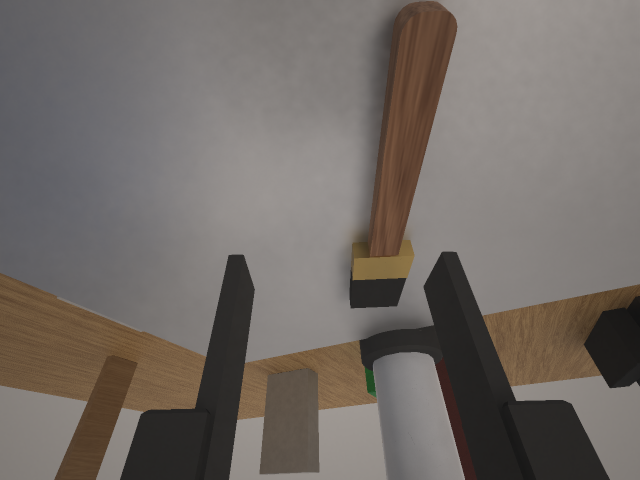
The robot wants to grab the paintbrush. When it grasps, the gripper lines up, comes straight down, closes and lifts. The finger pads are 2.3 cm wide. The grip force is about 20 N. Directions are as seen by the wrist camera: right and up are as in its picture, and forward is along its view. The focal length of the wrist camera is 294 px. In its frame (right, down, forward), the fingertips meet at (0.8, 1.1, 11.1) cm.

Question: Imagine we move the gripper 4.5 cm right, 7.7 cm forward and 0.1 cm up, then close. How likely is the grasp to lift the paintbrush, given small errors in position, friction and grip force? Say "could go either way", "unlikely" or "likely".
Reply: could go either way

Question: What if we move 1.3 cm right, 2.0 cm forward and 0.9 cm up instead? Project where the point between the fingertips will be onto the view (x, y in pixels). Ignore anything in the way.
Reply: (367, 243)

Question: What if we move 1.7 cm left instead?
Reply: (296, 269)

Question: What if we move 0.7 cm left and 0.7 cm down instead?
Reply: (323, 286)

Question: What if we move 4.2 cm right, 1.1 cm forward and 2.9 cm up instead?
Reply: (441, 197)

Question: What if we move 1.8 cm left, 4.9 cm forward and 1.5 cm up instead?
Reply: (301, 231)

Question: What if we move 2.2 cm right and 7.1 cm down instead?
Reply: (399, 457)

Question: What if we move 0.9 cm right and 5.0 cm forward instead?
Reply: (351, 260)

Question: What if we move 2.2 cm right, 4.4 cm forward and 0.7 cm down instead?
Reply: (376, 275)
